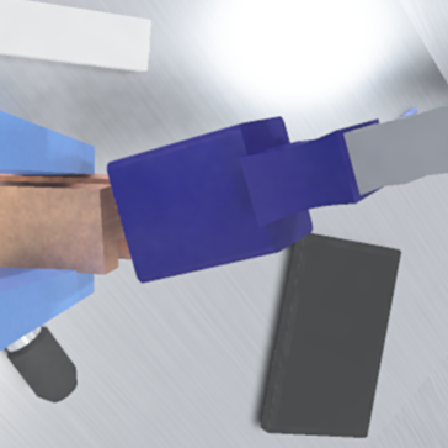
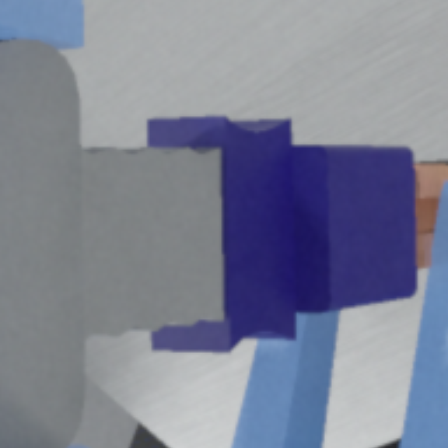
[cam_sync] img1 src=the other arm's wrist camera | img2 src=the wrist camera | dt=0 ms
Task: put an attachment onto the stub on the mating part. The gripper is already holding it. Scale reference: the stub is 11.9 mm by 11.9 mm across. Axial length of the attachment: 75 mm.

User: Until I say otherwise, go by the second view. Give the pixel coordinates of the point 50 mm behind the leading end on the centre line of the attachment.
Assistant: [70, 242]

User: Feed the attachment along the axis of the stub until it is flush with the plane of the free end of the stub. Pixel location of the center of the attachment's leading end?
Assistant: [358, 221]

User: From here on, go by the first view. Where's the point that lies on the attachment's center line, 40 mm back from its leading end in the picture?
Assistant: [426, 141]

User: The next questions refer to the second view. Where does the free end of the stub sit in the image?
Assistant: [370, 219]

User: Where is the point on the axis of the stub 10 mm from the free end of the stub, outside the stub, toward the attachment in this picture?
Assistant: [351, 222]

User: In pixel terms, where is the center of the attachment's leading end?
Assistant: [349, 222]

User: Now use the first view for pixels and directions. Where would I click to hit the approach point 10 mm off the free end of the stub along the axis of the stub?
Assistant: [187, 226]

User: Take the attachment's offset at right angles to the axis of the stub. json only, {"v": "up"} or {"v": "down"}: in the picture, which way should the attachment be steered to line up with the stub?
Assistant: {"v": "down"}

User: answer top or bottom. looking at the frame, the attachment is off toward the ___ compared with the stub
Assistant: top

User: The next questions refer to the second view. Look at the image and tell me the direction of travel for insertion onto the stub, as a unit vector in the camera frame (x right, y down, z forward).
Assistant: [0.18, 0.02, 0.98]

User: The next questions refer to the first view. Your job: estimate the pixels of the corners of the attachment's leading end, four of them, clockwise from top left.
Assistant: [103, 163], [161, 150], [191, 259], [137, 286]

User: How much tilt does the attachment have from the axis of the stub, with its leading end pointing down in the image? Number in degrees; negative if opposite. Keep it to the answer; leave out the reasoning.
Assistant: 15.1

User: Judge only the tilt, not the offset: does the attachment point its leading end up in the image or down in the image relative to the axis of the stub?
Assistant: down

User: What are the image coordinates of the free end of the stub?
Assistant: [123, 223]

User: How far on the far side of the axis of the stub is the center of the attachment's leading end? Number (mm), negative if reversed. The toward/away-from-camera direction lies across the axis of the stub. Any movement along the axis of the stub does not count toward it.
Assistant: -0.4

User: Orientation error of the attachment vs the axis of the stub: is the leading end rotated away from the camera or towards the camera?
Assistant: away

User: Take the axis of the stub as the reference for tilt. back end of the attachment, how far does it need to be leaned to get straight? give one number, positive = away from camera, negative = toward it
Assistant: +3.1°

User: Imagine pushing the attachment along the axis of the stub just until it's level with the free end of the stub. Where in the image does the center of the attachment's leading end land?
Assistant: [122, 213]

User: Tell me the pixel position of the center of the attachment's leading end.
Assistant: [150, 214]

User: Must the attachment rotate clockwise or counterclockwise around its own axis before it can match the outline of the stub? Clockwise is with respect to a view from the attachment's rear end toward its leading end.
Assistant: counterclockwise

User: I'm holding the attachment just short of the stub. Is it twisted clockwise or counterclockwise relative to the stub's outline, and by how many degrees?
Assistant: Clockwise, 2.6 degrees.
